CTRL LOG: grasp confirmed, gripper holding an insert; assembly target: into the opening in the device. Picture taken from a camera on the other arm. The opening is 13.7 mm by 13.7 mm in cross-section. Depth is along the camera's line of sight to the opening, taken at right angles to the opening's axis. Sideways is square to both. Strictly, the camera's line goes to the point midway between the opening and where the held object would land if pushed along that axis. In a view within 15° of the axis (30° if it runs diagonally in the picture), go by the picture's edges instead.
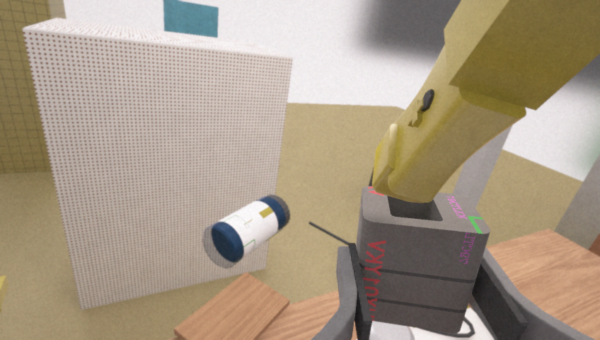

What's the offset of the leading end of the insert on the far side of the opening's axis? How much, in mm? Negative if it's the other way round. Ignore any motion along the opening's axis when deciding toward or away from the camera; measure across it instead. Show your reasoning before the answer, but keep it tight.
Leading end at (393, 181), opening at (413, 206)
Gap along the axis ≈ 10.3 mm
Pushed straight in, it lands at (388, 215)
Its miss has a component of 13.6 px closer to the camera
Scale that way ≈ 1.69 px/mm
Offset = 13.6 / 1.69 = 8.0 mm
So: -8.0
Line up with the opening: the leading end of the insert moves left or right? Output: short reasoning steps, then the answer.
Leading end at (393, 181), opening at (413, 206)
Gap along the axis ≈ 10.3 mm
Pushed straight in, it lands at (388, 215)
Its miss has a component of 22.7 px left
Scale that way ≈ 3.78 px/mm
Offset = 22.7 / 3.78 = 6.0 mm
So: Right
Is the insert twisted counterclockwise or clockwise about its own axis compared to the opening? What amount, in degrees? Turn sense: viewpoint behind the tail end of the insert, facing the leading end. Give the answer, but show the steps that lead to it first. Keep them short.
Across its leading end, its midline runs from (375, 175) to (411, 186)
Matched to the opening, that would run from (375, 175) to (411, 186)
So it's rolled about 0°
So: 0°
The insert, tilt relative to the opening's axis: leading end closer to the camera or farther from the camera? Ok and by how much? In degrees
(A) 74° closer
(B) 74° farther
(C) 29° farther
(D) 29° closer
C
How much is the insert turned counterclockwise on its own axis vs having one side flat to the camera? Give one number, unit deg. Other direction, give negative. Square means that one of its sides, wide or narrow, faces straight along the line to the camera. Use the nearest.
27
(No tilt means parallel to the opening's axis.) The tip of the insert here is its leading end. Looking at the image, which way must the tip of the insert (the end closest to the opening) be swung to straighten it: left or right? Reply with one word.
right
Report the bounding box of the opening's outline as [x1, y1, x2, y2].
[386, 193, 444, 221]
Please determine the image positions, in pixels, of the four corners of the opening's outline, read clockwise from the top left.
(386, 193), (432, 198), (444, 221), (390, 216)
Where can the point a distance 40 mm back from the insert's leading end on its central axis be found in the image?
(501, 46)
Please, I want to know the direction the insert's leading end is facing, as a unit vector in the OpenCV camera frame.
[-0.17, 0.55, 0.82]
